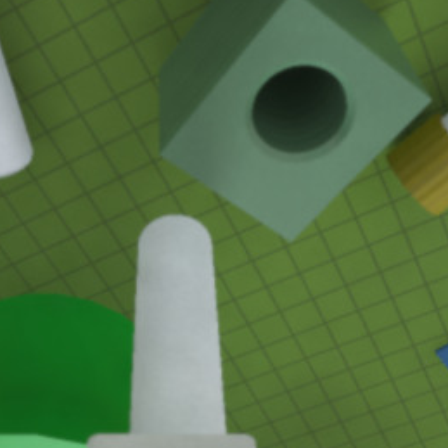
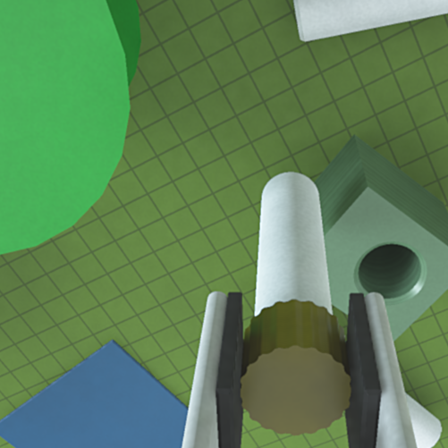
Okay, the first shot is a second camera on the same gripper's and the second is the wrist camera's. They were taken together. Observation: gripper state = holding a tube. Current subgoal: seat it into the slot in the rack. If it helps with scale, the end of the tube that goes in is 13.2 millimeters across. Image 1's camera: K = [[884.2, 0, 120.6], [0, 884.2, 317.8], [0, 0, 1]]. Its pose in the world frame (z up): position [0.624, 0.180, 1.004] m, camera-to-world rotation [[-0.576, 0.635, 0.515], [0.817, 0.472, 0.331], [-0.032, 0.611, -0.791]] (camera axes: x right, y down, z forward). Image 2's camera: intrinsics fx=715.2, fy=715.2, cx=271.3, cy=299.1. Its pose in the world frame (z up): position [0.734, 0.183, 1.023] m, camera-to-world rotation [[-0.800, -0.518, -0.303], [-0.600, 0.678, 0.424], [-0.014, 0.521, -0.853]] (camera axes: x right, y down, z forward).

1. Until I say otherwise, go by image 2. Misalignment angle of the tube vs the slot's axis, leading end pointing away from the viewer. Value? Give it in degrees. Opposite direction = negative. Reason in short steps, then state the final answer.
Leading end at (290, 197)
50 mm back along its center line: (293, 311)
If it were straight, that would be at (292, 313)
The difference has a component of 1.7 px toward the viewer
At about 4.92 px/mm, that's 1.7 / 4.92 = 0.3 mm
Its rear end leans asin(0.3 / 50) = 0° that way
So: 0

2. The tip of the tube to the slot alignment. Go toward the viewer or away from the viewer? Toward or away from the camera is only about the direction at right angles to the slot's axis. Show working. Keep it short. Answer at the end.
Image 2: leading end at (290, 197), slot at (390, 274)
Image 1: leading end at (174, 243), slot at (300, 113)
Let g be the gap along the axis, d the offset away from image 2's camera, and s the offset to the right in image 2
s ≈ -20.6 mm
In image 2 it looks -23.0 mm out along the axis: 0.51 g + 0.86 d + 0.1 s = -23.0
In image 1 it looks -27.7 mm across the axis (right is positive): 0.99 d + 0.16 s = -27.7
Solving: g = 0.5 mm, d = -24.7 mm
So: Away

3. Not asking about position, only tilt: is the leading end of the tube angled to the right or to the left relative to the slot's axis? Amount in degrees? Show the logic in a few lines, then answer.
Leading end at (290, 197)
50 mm back along its center line: (293, 311)
If it were straight, that would be at (292, 313)
The difference has a component of 0.9 px to the right
At about 5.79 px/mm, that's 0.9 / 5.79 = 0.2 mm
Its rear end leans asin(0.2 / 50) = 0° that way
So: 0 deg
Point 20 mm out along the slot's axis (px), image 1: (317, 172)
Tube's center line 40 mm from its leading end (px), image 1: (177, 392)
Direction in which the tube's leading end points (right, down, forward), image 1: [0.04, -0.61, 0.79]
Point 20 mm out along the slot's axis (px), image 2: (401, 318)
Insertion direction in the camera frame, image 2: [0.01, -0.52, 0.85]
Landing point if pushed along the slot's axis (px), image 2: (290, 197)
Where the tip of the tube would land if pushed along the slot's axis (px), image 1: (174, 242)

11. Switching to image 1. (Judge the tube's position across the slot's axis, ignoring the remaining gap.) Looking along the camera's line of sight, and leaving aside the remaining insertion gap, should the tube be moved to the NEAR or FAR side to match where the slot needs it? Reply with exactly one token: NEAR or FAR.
NEAR

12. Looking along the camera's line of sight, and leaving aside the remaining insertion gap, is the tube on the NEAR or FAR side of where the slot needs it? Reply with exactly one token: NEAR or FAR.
FAR
